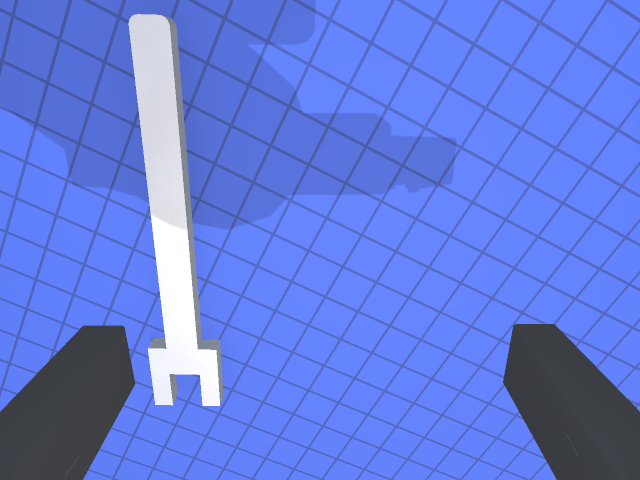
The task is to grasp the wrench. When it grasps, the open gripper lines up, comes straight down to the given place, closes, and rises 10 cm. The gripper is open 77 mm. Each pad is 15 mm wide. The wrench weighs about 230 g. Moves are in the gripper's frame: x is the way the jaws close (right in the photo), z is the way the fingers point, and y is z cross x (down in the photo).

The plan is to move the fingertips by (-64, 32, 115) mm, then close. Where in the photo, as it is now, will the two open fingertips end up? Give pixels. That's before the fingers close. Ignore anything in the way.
(95, 260) and (263, 260)

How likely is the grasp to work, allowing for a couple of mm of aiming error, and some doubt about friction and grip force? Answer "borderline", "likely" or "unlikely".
borderline
